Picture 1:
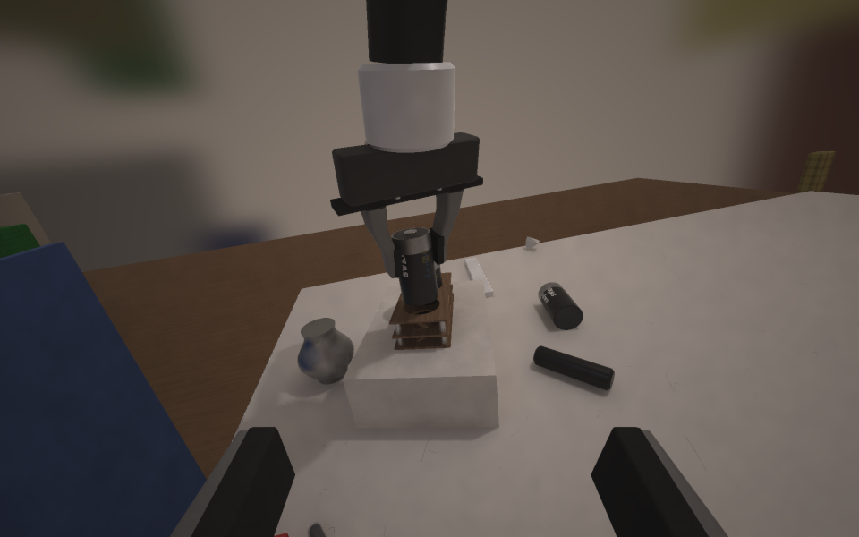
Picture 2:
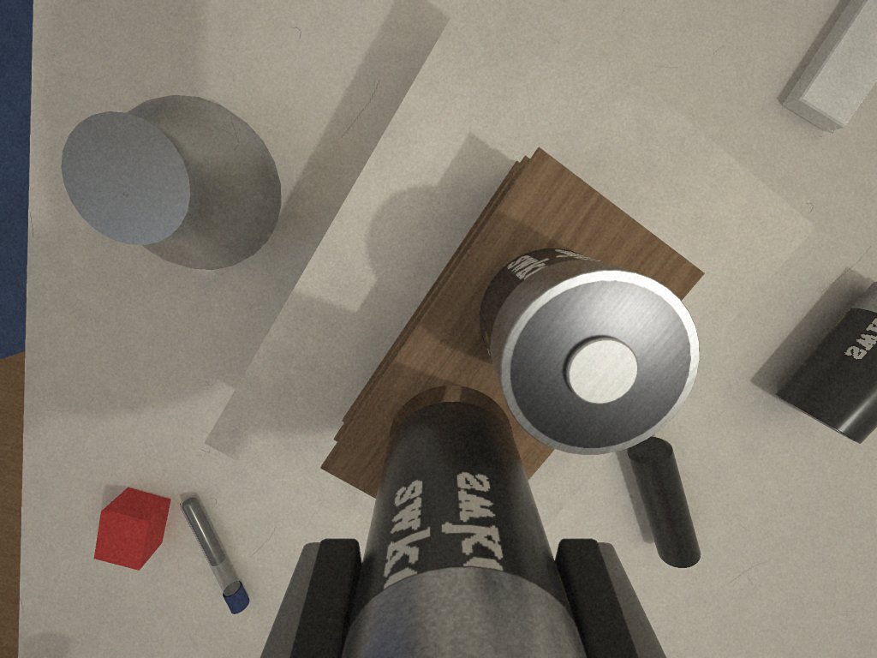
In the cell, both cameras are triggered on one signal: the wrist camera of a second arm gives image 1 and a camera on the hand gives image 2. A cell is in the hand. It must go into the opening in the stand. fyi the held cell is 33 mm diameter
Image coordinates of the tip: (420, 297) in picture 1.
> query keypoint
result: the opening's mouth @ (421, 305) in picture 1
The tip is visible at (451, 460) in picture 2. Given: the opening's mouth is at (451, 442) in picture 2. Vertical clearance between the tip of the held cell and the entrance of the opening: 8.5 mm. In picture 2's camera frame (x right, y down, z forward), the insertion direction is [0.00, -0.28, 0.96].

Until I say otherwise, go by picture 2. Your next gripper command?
It's lined up and straight, so slide it straight in.
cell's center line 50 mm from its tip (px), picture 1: (412, 245)
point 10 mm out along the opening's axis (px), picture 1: (420, 295)
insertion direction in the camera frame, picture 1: [0.13, 0.92, 0.38]
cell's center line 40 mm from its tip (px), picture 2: (459, 611)
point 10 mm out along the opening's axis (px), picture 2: (452, 464)
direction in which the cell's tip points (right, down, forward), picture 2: [0.00, -0.28, 0.96]
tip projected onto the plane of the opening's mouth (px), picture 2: (450, 442)
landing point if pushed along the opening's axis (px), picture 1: (421, 305)
